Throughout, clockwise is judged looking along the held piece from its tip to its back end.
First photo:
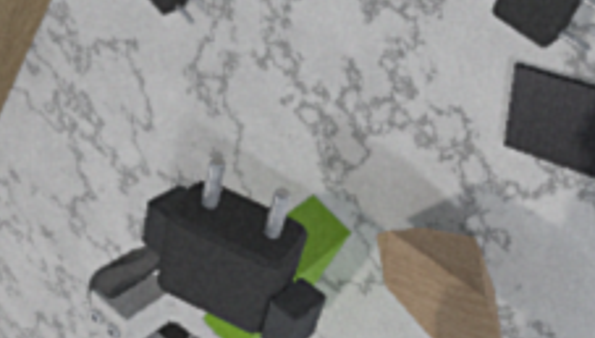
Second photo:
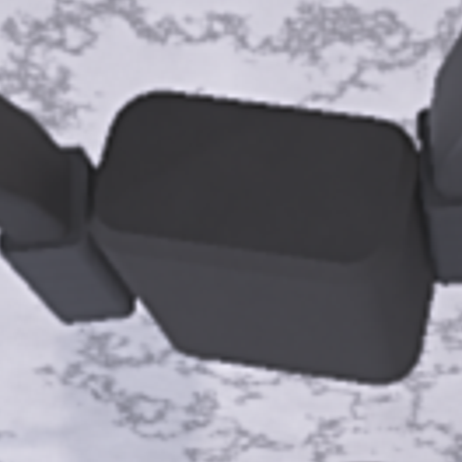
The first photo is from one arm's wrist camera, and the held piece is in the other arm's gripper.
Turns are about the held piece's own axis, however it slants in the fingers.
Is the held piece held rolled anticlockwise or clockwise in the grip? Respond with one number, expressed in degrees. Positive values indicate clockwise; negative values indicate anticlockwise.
-15
